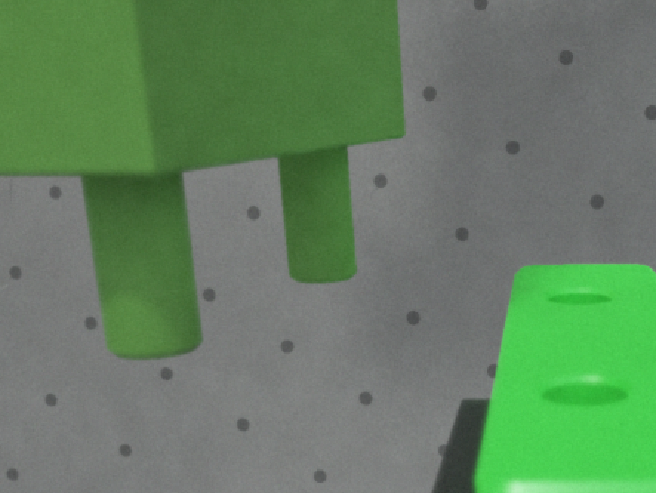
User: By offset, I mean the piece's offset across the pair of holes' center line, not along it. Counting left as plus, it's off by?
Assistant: 34.4 mm

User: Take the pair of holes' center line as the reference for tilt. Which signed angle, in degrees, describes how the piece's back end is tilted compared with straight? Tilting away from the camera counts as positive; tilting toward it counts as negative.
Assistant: +3°

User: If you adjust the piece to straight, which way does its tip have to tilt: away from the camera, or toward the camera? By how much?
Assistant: Away from the camera, 3 degrees
